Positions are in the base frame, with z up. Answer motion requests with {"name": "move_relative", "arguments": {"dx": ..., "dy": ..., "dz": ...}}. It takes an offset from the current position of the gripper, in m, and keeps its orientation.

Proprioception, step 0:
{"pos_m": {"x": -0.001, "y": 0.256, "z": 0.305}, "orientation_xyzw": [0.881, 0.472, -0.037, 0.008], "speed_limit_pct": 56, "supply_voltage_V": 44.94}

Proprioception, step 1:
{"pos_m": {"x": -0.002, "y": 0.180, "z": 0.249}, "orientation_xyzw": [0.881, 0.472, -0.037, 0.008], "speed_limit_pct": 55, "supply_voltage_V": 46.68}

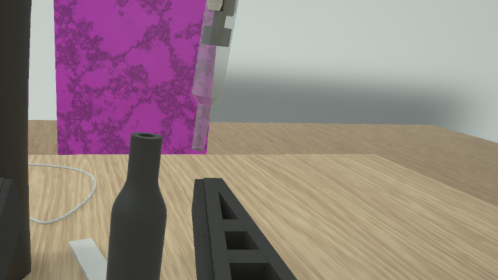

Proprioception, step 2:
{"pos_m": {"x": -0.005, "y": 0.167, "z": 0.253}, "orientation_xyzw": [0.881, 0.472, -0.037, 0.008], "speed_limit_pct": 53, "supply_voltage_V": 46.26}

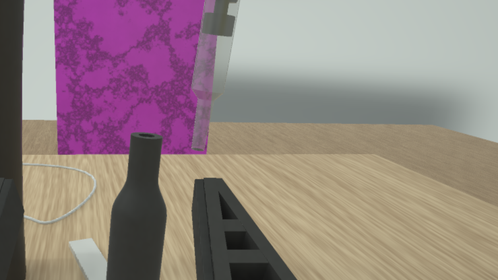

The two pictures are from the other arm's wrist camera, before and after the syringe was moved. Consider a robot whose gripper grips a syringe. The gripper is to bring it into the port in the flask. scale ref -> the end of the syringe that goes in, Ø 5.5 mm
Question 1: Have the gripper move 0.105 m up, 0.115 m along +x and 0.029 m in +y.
{"name": "move_relative", "arguments": {"dx": 0.115, "dy": 0.029, "dz": 0.105}}
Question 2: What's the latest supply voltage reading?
46.26 V
